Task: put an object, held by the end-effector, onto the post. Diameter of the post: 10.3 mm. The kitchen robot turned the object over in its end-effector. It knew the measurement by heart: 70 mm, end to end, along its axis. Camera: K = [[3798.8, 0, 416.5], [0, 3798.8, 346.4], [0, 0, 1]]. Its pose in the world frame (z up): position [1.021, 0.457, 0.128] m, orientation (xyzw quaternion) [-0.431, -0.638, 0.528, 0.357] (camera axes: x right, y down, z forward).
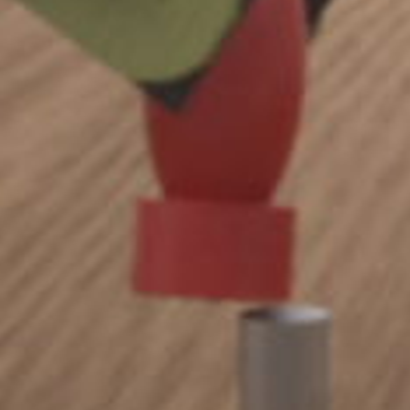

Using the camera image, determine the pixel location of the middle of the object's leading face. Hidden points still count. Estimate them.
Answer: (210, 297)
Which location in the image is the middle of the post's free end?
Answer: (283, 313)
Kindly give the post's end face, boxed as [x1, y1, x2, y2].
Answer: [238, 305, 329, 322]
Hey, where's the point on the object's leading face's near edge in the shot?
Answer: (210, 300)
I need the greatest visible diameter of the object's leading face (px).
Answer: 163 px
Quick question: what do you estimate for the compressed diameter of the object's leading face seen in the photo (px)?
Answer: 6 px
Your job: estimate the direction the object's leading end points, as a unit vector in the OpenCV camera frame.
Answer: [-0.06, 1.00, 0.05]
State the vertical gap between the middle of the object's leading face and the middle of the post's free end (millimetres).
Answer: 1.5 mm
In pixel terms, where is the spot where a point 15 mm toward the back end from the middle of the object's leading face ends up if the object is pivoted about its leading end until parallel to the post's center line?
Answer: (209, 166)
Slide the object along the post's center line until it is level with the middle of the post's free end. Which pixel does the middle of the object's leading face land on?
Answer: (210, 311)
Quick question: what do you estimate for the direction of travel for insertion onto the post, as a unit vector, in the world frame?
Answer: [0.00, 0.00, -1.00]
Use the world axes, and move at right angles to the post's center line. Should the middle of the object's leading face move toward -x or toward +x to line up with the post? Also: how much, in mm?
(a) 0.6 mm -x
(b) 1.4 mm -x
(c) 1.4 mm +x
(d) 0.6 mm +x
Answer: b
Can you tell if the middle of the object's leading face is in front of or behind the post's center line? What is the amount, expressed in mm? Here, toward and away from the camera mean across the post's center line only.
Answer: Can't tell exactly from this view: probably between 5.0 mm in front and 5.0 mm behind. A closer look or another angle would help.
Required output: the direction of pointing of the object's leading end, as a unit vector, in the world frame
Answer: [0.15, -0.01, -0.99]
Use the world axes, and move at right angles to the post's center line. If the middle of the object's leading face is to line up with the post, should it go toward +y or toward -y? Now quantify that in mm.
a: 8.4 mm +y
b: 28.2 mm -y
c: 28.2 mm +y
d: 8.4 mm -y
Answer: a
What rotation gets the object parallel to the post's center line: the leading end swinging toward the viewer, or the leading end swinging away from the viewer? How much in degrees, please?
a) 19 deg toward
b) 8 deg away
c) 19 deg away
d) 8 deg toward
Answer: b
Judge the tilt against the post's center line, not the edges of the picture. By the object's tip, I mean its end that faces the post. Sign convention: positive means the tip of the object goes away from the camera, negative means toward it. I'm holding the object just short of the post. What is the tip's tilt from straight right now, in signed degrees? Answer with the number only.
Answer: -8
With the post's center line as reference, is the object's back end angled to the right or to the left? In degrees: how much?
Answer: Right, 4 deg
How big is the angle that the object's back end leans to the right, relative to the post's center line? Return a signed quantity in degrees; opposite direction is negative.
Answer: 4
